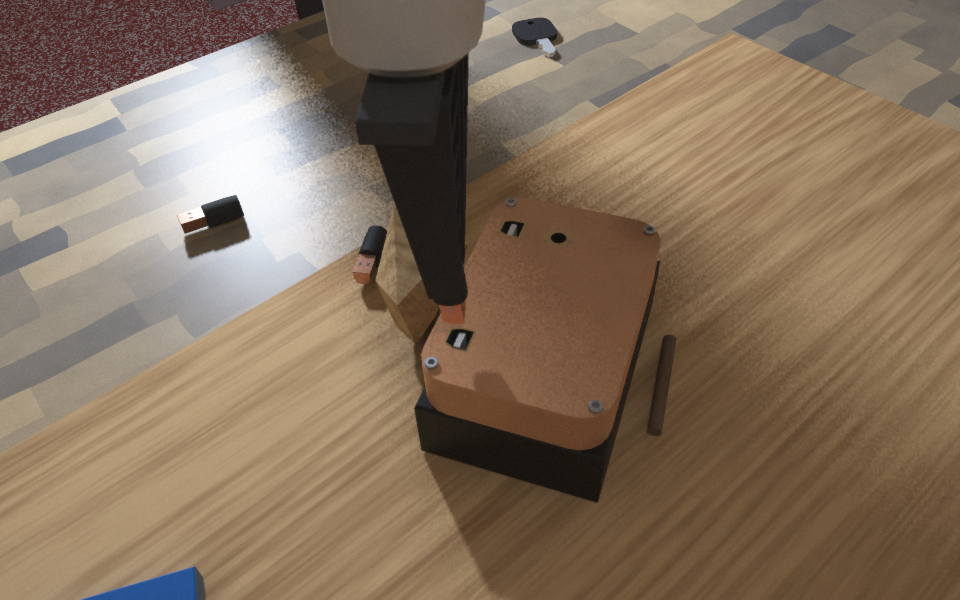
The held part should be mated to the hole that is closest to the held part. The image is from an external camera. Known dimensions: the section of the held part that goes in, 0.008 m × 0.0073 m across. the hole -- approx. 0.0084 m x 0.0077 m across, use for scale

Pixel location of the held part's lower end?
(454, 314)

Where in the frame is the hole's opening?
(459, 338)

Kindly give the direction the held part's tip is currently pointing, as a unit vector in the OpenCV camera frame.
[0.09, 0.58, 0.81]

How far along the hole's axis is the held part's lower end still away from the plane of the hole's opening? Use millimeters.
9.8 mm

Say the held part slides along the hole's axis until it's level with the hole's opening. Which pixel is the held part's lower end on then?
(456, 333)

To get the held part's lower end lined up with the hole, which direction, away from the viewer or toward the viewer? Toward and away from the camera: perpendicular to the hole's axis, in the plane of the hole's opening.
toward

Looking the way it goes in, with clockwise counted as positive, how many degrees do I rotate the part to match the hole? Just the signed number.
+16.3

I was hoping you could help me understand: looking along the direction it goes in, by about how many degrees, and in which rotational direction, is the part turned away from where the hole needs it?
16.3° counterclockwise

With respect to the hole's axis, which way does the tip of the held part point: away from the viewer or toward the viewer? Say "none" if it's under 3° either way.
away

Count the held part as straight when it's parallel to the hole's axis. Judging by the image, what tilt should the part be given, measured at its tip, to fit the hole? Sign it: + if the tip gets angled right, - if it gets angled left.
-3.7°
